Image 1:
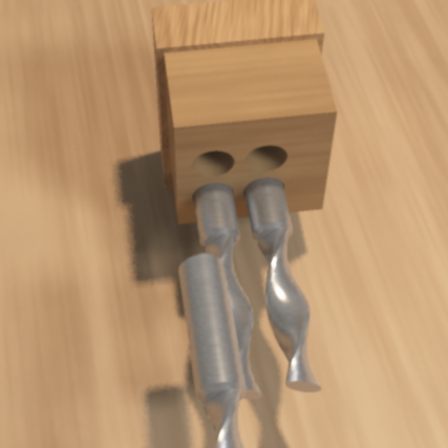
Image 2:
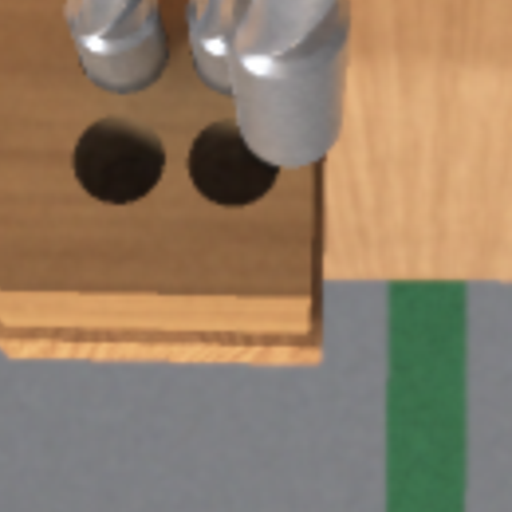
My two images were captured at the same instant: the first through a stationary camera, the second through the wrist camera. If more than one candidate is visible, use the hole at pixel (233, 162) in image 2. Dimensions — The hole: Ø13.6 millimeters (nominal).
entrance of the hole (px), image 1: [213, 164]
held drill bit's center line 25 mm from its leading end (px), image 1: [213, 343]
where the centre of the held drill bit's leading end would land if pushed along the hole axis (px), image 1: [186, 157]

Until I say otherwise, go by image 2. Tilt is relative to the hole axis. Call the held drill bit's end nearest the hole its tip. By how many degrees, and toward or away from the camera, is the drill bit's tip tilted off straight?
2 degrees, away from the camera.

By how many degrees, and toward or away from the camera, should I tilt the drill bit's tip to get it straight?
2 degrees, toward the camera.
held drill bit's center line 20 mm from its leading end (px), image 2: [288, 71]
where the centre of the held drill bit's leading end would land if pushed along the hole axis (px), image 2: [290, 195]
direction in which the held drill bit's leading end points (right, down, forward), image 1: [-0.12, -0.70, 0.70]
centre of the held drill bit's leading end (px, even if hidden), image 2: [290, 118]
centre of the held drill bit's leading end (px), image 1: [200, 264]

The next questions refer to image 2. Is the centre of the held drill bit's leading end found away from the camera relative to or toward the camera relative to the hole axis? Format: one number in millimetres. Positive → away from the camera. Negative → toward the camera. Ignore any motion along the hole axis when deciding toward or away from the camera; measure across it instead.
-6

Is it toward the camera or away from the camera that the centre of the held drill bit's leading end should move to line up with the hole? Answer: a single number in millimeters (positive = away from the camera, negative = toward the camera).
+6
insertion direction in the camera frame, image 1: [-0.10, -0.73, 0.67]
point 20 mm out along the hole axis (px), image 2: [228, 122]
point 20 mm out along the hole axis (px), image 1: [221, 217]

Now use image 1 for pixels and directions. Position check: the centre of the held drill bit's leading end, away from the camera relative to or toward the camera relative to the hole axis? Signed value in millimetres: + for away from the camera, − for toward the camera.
-6

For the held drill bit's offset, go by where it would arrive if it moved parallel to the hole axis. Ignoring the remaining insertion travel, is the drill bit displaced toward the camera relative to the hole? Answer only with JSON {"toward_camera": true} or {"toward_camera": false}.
{"toward_camera": true}

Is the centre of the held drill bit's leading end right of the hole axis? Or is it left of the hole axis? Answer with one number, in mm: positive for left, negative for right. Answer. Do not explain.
+8
